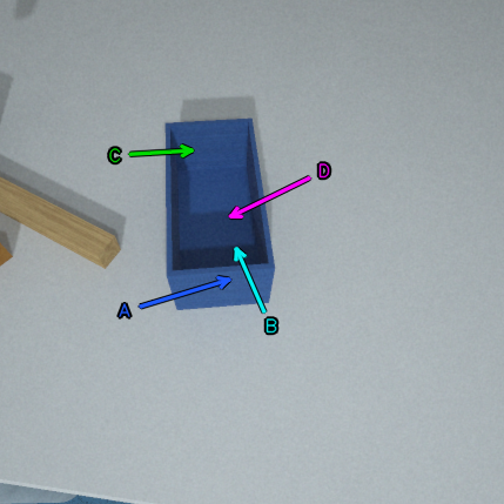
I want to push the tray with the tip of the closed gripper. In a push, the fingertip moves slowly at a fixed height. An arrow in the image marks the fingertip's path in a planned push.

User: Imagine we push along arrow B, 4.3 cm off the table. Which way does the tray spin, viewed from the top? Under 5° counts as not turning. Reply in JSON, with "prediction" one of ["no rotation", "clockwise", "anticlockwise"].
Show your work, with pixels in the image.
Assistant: The push goes from [264, 311] to [236, 249].
In the image, it goes mostly up.
The center of mass is at [216, 215]. Projected to the push's height, it's at [215, 200].
The push's line passes through the center of mass.
Pushing up, through the center of mass, slides it with almost no turn.
Answer: {"prediction": "no rotation"}
